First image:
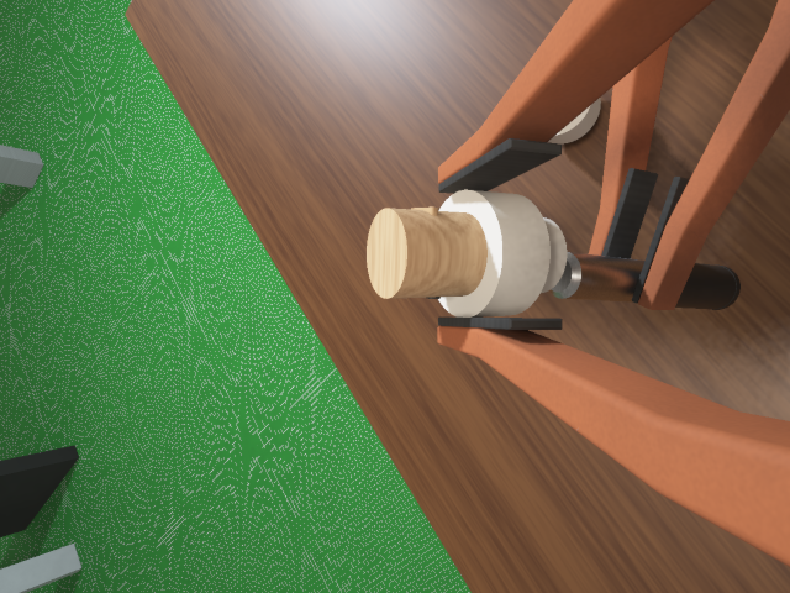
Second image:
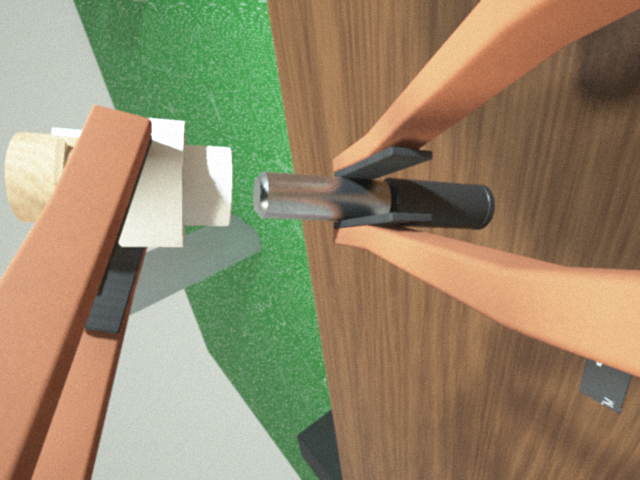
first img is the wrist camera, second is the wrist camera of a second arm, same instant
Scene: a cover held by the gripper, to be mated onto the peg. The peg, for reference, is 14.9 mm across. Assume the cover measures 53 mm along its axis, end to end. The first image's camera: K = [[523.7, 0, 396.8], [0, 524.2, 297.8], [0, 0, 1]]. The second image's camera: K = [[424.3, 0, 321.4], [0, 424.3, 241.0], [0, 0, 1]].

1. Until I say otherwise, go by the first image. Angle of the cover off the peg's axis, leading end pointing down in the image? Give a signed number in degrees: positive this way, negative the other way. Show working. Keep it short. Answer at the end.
Leading end at (539, 255)
50 mm back along its center line: (394, 253)
If it were straight, that would be at (396, 240)
The difference has a component of 13.1 px down in the image
At about 3.87 px/mm, that's 13.1 / 3.87 = 3.4 mm
Its rear end leans asin(3.4 / 50) = 4° that way, so its leading end points up in the image
Answer: -4

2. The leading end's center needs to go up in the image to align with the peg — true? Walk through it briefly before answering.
Leading end at (539, 255), peg at (558, 274)
Gap along the axis ≈ 9.4 mm
Pushed straight on, it lands at (561, 257)
Its miss has a component of 17.3 px up in the image
Scale that way ≈ 3.19 px/mm
Offset = 17.3 / 3.19 = 5.4 mm
Answer: no

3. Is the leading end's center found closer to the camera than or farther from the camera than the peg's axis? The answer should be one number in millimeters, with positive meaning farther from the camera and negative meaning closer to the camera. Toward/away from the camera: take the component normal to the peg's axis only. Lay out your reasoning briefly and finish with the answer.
The first image: leading end at (539, 255), peg at (558, 274)
The second image: leading end at (229, 187), peg at (256, 194)
Let g be the gap along the axis, d the offset away from the first image's camera, and s the offset downward in the first image
s ≈ -5.4 mm
In the first image it looks 6.1 mm out along the axis: 0.69 g + 0.72 d + 0.02 s = 6.1
In the second image it looks 8.1 mm out along the axis: 0.98 g + 0.07 d + 0.19 s = 8.1
Solving: g = 9.3 mm, d = -0.3 mm
Answer: -0.3
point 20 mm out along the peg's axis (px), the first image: (509, 270)
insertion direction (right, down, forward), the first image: [0.87, 0.04, 0.49]
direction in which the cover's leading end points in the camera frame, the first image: [0.88, -0.03, 0.47]
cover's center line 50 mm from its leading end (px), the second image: (36, 178)
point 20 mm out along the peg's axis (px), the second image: (190, 190)
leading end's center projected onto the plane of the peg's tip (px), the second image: (260, 189)

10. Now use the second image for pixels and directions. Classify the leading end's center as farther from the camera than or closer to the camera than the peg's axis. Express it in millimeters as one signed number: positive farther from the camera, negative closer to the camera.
-5.2

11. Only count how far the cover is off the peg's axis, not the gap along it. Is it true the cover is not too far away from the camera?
Yes
